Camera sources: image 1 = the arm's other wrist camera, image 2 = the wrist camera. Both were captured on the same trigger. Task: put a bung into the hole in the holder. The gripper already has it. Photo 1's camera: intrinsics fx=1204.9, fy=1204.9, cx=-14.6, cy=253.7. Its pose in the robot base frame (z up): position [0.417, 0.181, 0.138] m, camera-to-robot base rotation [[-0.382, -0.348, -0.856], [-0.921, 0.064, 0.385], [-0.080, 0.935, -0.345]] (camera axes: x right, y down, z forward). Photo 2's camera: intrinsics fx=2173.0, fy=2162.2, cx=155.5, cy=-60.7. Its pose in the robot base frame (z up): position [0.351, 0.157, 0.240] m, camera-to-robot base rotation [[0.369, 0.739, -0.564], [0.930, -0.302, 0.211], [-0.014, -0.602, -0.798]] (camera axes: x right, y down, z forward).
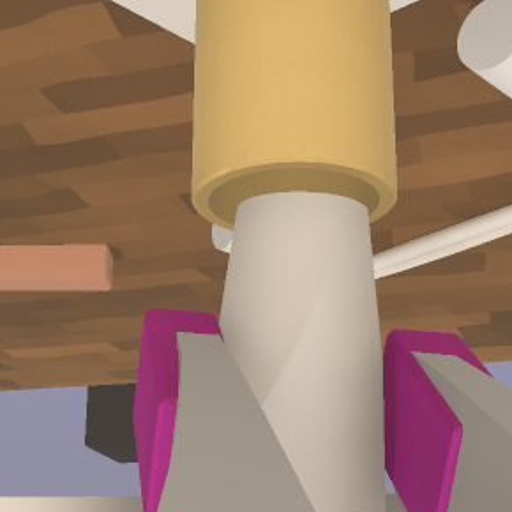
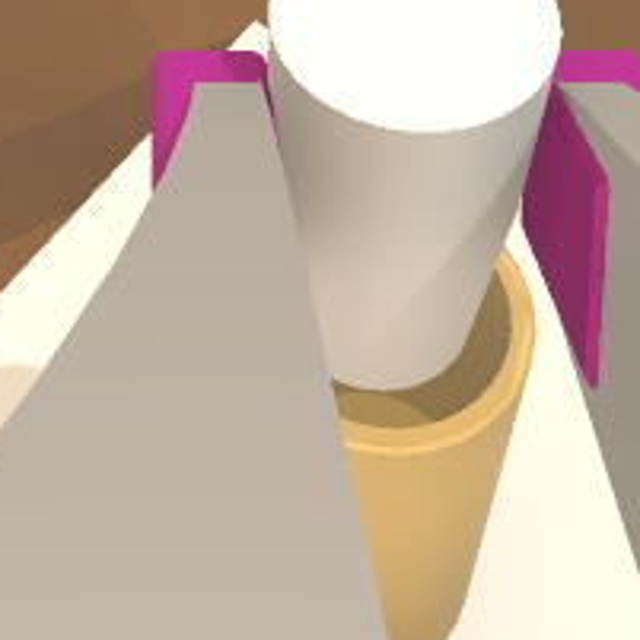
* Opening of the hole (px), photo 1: (292, 202)
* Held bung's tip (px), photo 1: (301, 210)
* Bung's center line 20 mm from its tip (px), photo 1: (296, 375)
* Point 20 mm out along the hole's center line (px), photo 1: (293, 362)
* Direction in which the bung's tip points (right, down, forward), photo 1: [0.09, -0.97, 0.24]
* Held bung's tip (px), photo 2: (376, 309)
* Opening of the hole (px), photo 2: (388, 314)
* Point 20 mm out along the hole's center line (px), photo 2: (407, 190)
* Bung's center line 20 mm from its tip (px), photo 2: (395, 159)
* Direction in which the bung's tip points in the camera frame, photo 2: [0.00, 0.69, 0.73]
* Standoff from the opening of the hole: 1.0 mm
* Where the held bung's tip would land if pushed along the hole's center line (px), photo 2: (375, 315)
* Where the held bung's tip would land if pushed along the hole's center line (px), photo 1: (301, 203)
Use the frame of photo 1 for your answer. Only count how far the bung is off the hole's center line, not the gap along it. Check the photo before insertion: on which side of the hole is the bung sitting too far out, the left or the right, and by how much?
The right, 1.1 mm
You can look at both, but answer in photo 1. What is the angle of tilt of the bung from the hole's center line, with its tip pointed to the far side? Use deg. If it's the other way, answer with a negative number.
-6
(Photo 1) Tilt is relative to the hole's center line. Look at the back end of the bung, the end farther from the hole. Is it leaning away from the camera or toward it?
Away
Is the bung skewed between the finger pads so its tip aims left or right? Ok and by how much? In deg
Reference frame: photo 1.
0°
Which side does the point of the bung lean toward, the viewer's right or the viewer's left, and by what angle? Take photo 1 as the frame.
The viewer's right, 2°
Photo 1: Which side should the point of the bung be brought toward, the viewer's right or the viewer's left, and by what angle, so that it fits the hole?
The viewer's left, 2°
